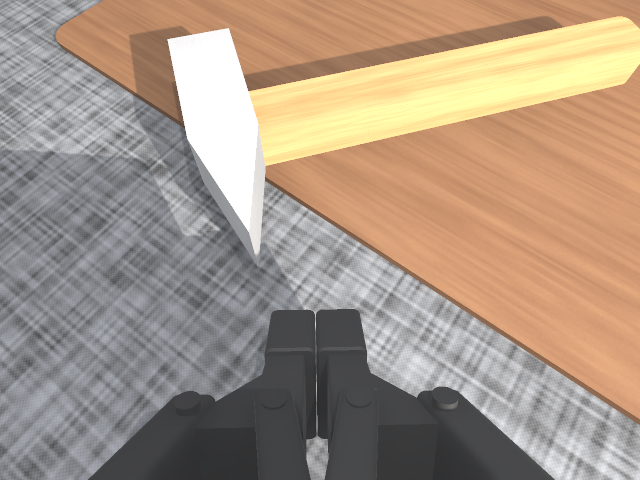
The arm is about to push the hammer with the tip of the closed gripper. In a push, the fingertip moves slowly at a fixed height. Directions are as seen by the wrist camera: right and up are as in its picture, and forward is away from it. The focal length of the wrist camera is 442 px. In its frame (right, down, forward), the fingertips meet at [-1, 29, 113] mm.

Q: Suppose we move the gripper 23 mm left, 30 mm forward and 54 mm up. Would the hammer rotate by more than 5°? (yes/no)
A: yes

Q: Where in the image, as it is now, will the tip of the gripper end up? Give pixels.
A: [245, 162]

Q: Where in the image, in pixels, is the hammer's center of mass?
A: [247, 120]

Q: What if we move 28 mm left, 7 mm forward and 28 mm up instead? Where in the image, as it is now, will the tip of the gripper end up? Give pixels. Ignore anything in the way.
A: [213, 244]
